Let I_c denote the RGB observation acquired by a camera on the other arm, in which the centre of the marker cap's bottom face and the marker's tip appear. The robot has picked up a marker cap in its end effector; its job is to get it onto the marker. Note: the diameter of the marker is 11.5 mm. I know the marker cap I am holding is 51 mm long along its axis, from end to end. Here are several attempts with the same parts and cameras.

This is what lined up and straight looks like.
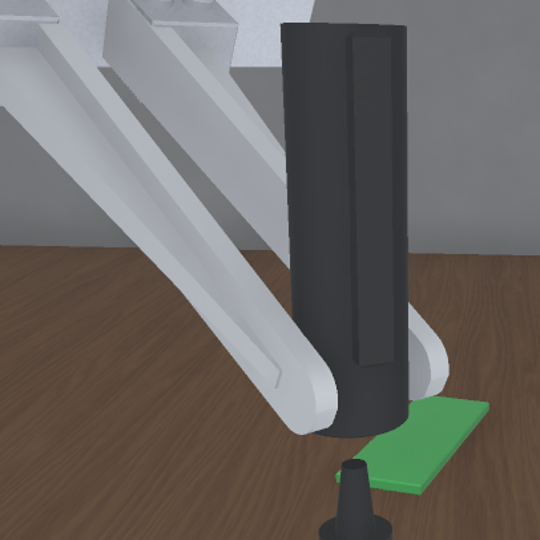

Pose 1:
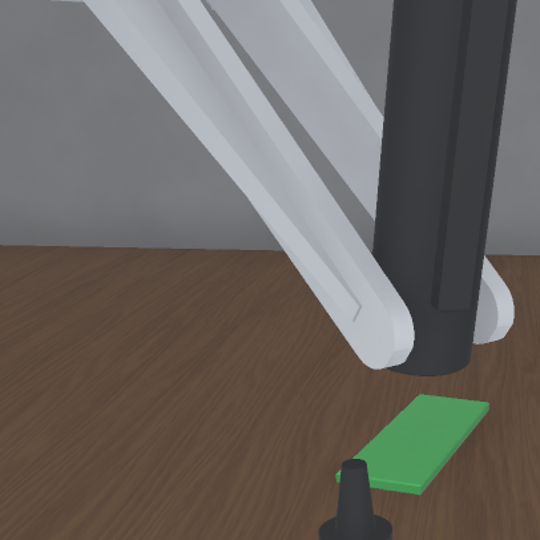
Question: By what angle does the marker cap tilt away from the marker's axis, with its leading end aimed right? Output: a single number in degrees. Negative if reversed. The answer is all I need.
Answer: -5
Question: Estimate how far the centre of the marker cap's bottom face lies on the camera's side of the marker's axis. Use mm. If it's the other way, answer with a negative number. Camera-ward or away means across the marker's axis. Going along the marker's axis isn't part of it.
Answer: -6.9
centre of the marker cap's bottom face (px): x=417, y=354
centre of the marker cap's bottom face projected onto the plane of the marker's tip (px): x=418, y=442
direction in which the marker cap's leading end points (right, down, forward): [-0.12, 0.92, 0.37]
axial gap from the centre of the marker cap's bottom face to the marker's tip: 13.5 mm

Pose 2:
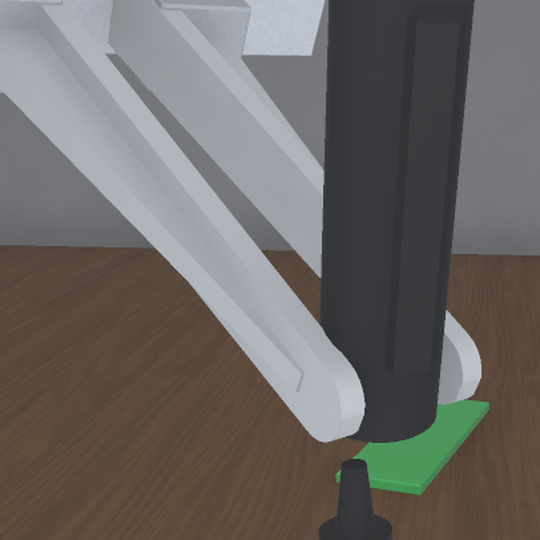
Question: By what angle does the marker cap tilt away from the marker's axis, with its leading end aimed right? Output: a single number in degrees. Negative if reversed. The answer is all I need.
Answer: -4
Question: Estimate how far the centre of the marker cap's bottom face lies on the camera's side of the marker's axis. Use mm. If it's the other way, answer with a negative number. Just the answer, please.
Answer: 7.9
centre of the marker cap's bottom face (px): x=377, y=411
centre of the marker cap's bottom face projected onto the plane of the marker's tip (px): x=378, y=488
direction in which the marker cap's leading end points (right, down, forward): [-0.10, 0.90, 0.43]
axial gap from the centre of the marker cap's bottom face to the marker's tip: 10.7 mm

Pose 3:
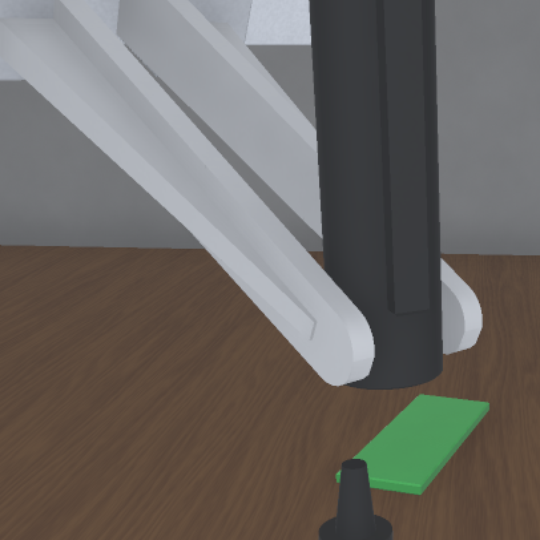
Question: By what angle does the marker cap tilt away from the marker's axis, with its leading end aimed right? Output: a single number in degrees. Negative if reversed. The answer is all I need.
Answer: 1
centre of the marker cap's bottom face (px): x=386, y=371
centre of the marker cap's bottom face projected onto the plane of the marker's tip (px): x=388, y=463
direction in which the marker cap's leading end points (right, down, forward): [0.01, 0.96, 0.27]
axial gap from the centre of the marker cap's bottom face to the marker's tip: 13.4 mm
